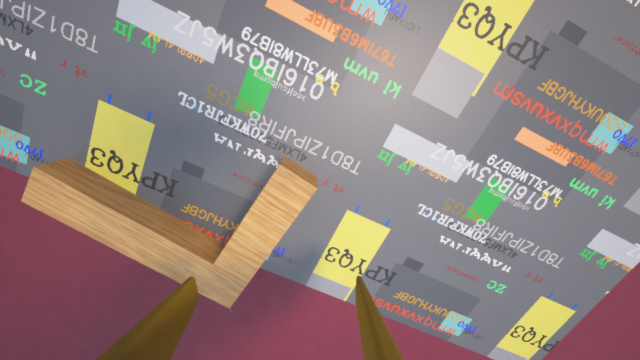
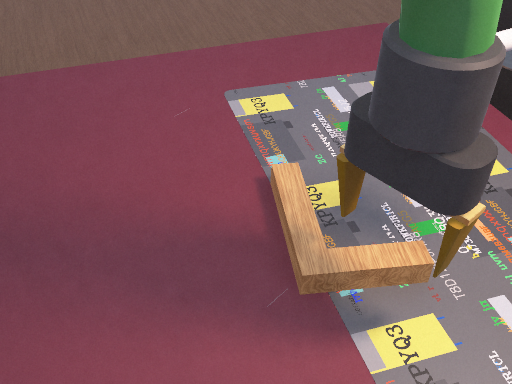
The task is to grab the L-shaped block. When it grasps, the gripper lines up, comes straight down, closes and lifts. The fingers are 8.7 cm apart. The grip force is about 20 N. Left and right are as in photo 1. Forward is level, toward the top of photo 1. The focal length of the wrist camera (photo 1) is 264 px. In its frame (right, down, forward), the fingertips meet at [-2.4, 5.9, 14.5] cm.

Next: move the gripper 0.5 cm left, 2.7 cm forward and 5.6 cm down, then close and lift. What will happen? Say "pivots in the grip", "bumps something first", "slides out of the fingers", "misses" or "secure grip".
secure grip

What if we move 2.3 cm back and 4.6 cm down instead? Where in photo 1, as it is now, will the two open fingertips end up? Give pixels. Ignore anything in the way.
[229, 270] and [346, 269]

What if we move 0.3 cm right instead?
[202, 288] and [360, 287]
